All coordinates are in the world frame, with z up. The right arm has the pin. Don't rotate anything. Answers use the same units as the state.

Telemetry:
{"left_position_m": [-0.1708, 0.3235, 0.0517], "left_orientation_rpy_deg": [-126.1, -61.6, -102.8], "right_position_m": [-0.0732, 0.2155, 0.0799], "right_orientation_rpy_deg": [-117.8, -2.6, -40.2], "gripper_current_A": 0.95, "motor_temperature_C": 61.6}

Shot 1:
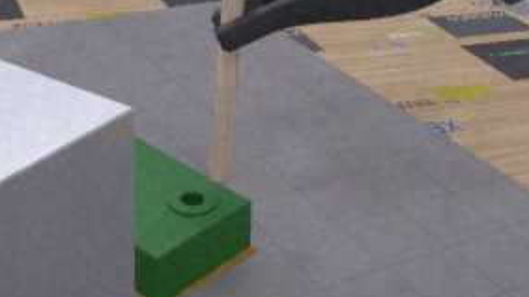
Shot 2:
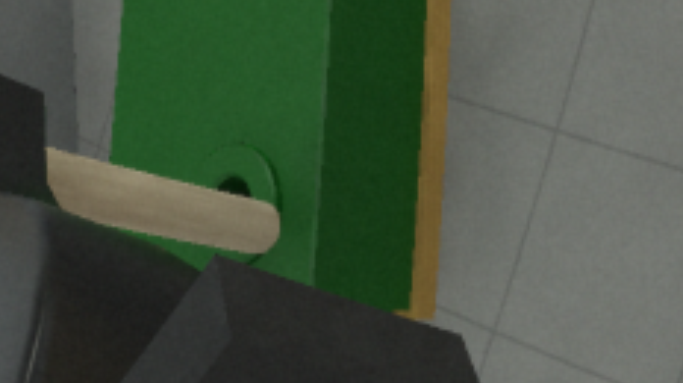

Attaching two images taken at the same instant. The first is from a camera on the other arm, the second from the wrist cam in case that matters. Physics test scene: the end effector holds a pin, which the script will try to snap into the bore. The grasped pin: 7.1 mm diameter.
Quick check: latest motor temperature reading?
61.6 C
